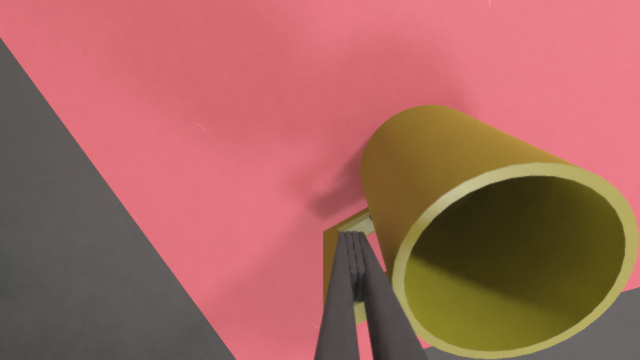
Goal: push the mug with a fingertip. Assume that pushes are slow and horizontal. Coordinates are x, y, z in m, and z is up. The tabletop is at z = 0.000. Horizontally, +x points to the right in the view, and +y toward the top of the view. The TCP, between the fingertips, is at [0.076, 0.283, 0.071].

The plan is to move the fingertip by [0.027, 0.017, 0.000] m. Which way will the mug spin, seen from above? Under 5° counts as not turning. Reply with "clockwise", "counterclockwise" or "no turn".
clockwise

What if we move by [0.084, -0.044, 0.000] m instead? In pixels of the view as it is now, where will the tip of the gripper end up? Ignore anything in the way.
[551, 336]

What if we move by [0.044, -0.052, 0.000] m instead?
[450, 349]

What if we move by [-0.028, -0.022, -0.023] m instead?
[284, 256]

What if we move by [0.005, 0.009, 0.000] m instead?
[365, 222]

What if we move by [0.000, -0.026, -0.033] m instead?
[343, 250]
